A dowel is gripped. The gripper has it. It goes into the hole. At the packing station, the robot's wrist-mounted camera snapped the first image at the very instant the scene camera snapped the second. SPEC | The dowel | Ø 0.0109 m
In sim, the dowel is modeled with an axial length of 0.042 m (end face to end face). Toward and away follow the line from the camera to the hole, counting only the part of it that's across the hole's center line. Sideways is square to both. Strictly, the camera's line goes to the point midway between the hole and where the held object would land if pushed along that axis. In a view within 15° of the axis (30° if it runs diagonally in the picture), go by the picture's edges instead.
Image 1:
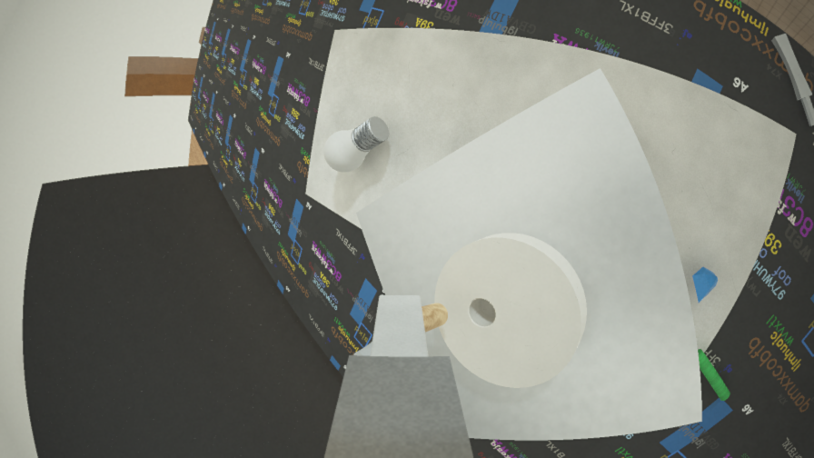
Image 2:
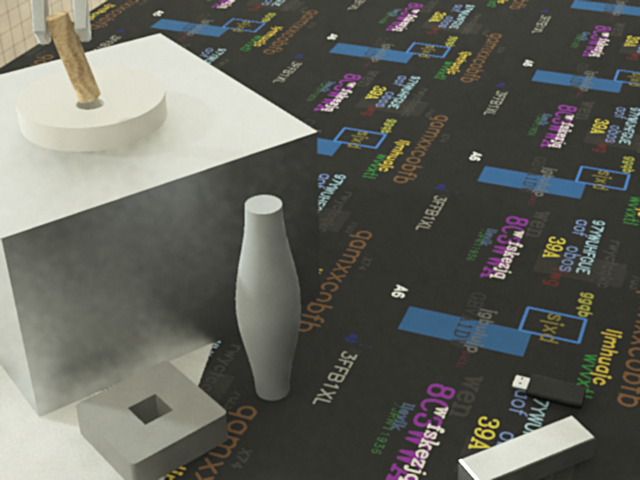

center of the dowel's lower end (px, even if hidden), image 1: (437, 314)
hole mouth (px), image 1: (481, 313)
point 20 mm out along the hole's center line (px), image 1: (458, 330)
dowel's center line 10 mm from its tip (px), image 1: (427, 317)
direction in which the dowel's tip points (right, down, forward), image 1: [0.51, 0.09, 0.86]
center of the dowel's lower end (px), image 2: (90, 98)
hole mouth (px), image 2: (90, 103)
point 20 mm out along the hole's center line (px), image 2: (85, 65)
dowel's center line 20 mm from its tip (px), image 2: (74, 58)
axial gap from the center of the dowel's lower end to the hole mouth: 1.02 cm
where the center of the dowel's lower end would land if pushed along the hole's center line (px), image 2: (93, 118)
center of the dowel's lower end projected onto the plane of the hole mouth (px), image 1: (449, 307)
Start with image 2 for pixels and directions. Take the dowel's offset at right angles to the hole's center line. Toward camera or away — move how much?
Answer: 17.3 mm away from the camera.
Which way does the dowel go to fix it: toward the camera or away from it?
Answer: Away from the camera, 17.3 mm.
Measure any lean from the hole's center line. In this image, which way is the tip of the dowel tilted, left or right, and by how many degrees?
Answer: Right, 14 degrees
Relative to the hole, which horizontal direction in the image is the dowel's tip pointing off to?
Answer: Right
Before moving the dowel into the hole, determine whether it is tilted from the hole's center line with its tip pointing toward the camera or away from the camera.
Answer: toward
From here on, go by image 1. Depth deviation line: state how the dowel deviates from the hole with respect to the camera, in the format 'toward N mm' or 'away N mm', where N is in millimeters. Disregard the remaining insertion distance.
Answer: away 13.7 mm
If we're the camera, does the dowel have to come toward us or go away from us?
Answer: toward us
